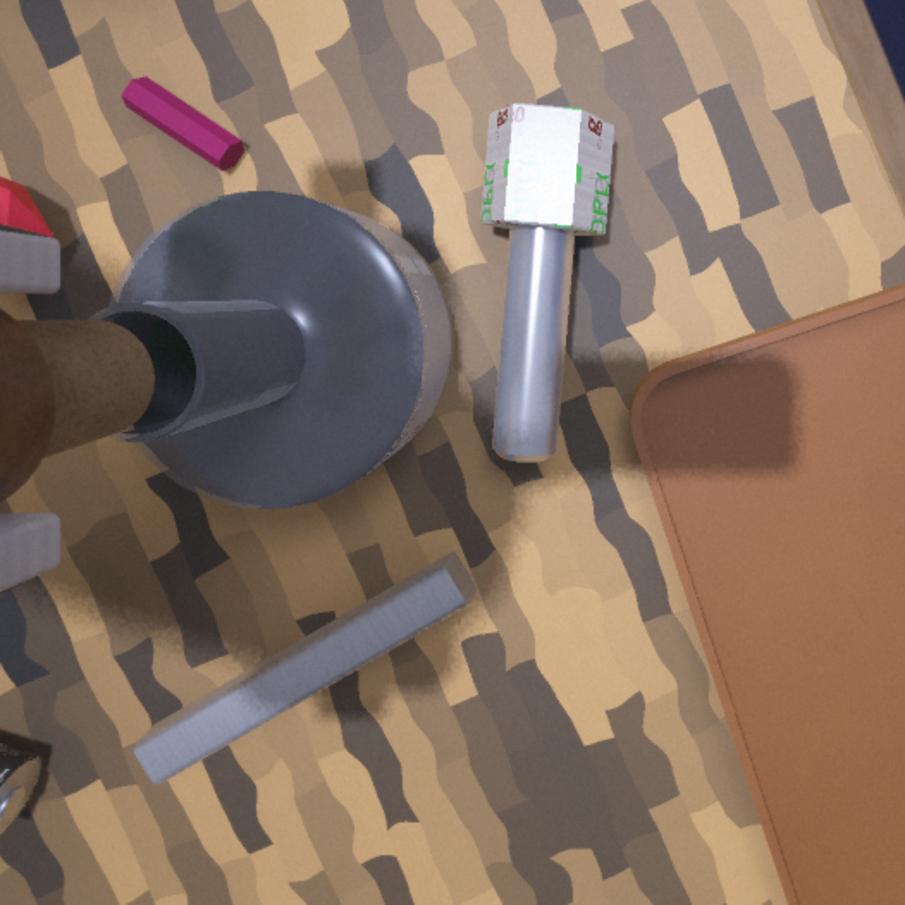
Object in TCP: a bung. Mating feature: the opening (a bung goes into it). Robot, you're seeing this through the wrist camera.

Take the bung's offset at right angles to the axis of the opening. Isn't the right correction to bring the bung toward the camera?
Yes
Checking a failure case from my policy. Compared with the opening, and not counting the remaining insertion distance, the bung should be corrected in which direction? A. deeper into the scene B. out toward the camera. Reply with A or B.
B
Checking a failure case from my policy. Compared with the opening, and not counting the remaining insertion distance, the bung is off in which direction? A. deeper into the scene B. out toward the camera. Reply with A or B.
A
